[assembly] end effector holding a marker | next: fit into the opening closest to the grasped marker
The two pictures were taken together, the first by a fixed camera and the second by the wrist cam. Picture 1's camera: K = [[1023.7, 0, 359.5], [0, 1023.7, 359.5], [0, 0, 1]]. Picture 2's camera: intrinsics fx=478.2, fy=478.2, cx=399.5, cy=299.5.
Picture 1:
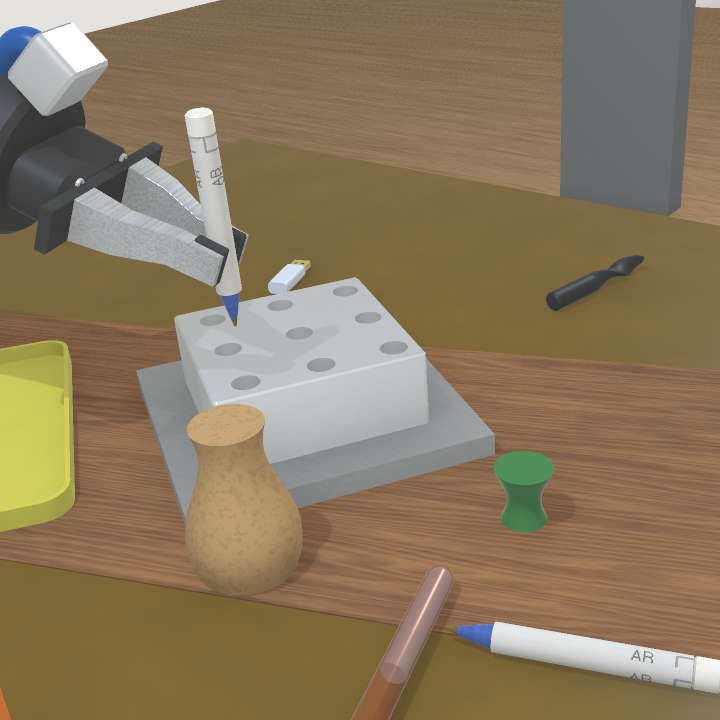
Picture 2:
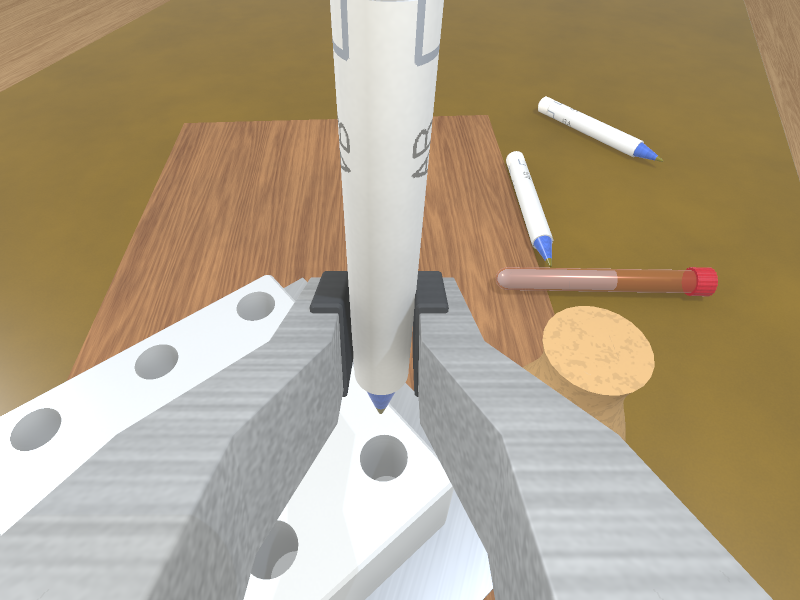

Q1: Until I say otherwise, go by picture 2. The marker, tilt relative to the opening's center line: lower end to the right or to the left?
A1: Left

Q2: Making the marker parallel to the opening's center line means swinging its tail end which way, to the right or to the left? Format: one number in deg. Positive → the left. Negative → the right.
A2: +2

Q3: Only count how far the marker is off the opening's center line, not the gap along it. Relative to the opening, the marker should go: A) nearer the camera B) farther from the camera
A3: B
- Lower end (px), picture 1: (235, 325)
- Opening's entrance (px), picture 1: (245, 382)
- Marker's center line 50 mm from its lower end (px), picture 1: (217, 224)
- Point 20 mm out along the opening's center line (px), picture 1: (239, 344)
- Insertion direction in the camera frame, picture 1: [0.08, 0.88, 0.48]
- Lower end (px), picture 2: (380, 411)
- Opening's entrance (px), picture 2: (383, 457)
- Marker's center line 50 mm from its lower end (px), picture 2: (383, 265)
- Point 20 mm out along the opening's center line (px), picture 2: (381, 426)
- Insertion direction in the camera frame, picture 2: [0.00, 0.65, 0.76]
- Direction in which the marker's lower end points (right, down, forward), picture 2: [-0.04, 0.65, 0.76]
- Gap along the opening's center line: 30 mm
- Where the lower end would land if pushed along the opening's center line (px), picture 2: (383, 460)
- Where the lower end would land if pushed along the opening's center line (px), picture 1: (244, 382)

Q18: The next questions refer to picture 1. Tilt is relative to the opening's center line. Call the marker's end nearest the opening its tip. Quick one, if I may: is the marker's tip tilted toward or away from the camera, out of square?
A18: Away

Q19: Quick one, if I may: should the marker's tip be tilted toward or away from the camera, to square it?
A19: Toward
